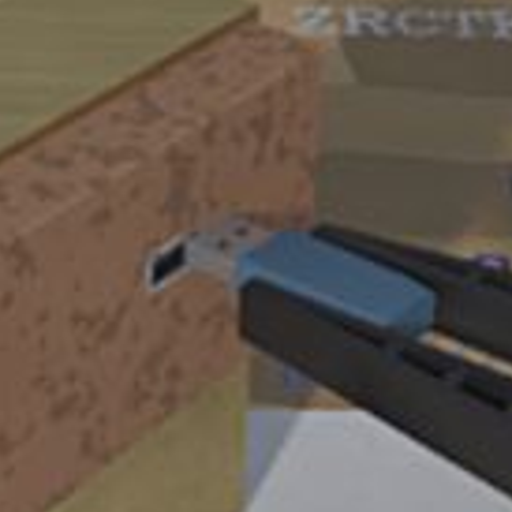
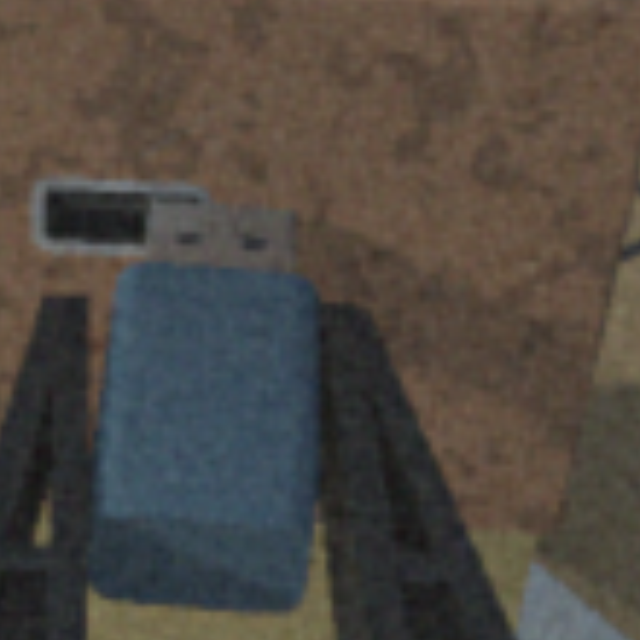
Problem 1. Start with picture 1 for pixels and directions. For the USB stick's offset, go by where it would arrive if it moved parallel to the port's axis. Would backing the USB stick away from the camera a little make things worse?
Yes

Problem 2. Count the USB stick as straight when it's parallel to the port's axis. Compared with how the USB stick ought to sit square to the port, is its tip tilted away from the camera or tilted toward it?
Away from the camera

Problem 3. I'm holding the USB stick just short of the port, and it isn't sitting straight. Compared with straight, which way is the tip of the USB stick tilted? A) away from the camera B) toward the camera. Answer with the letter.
A

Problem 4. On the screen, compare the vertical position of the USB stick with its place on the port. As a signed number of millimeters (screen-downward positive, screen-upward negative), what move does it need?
+5.2 mm
